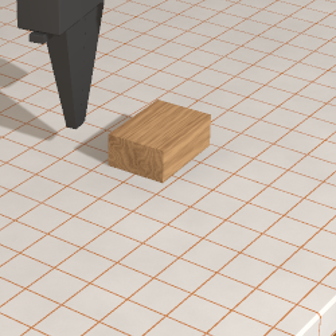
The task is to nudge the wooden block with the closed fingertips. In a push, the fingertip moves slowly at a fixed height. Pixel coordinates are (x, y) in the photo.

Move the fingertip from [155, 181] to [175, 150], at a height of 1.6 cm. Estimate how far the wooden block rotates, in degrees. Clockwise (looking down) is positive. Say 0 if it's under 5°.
-18
